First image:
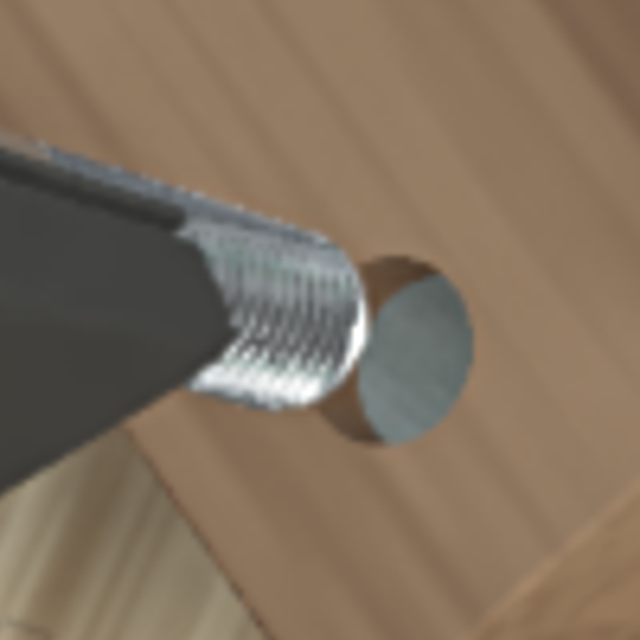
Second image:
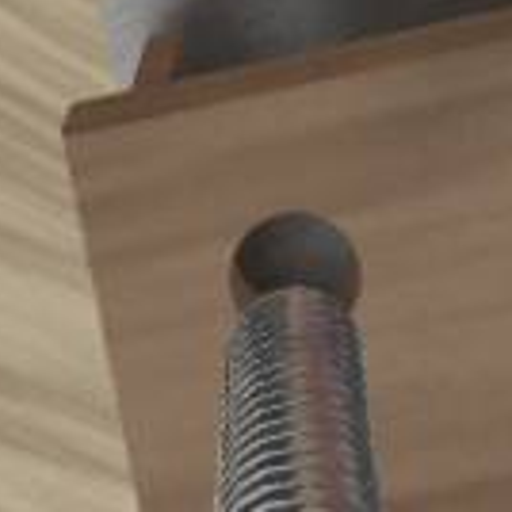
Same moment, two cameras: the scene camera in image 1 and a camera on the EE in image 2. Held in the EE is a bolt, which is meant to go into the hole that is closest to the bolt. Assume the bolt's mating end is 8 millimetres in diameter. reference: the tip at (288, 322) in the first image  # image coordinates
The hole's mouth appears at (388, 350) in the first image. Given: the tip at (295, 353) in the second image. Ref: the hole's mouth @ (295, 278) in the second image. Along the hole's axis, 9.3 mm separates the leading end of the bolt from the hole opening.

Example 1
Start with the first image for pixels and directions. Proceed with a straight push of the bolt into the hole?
Yes. It's lined up and straight, so slide it straight in.
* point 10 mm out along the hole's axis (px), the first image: (282, 317)
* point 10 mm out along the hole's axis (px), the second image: (296, 361)
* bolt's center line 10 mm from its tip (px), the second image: (296, 457)
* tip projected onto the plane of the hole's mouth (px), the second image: (293, 277)
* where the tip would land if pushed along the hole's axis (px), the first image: (387, 353)

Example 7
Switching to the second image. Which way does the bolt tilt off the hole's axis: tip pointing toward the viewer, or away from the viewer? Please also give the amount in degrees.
0 deg

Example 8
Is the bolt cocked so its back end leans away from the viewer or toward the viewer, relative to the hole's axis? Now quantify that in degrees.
0 deg
